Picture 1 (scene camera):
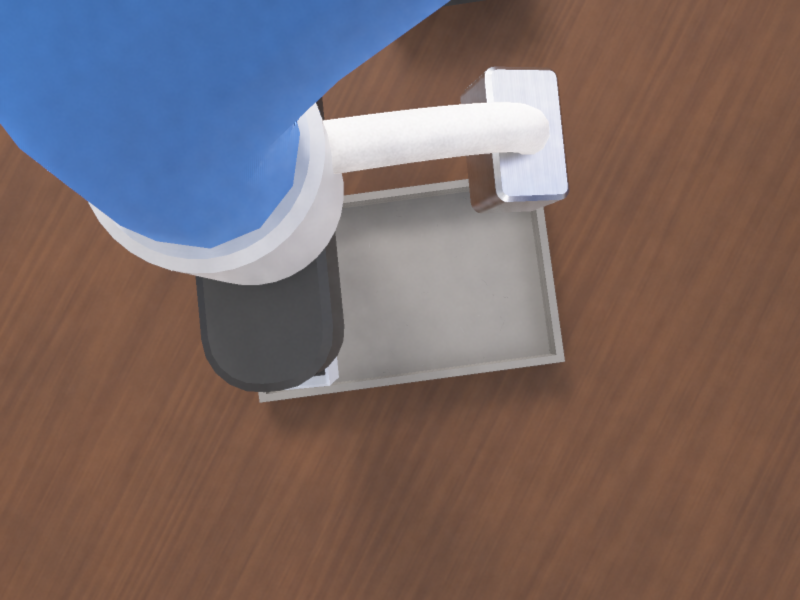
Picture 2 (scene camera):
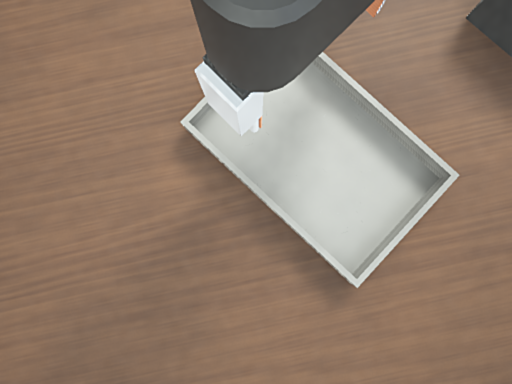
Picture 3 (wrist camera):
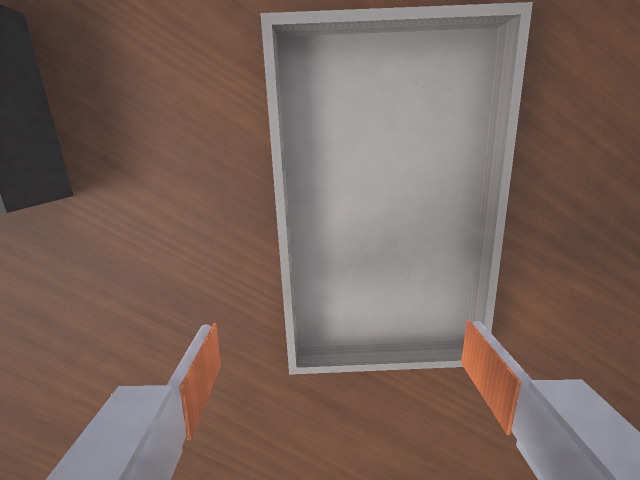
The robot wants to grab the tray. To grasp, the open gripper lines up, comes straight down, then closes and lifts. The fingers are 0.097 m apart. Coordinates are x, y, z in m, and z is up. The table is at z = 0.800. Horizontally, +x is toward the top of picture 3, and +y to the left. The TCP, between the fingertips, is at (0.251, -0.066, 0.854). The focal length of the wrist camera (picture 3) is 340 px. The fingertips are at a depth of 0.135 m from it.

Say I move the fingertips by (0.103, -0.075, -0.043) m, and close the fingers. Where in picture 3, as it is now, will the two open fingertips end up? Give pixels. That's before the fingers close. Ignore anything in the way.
(399, 77) and (624, 76)

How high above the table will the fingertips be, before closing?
0.011 m

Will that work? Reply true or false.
true

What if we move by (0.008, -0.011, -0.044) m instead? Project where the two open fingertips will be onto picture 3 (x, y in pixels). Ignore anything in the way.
(261, 279) and (451, 277)

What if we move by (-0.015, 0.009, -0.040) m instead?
(225, 324) and (411, 322)

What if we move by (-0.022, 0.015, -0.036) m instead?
(212, 341) and (400, 338)

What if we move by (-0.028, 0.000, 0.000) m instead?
(224, 401) and (455, 398)

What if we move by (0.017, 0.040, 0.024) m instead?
(64, 345) and (376, 341)

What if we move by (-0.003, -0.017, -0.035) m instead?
(273, 308) and (467, 306)

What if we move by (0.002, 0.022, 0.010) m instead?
(148, 356) and (415, 352)
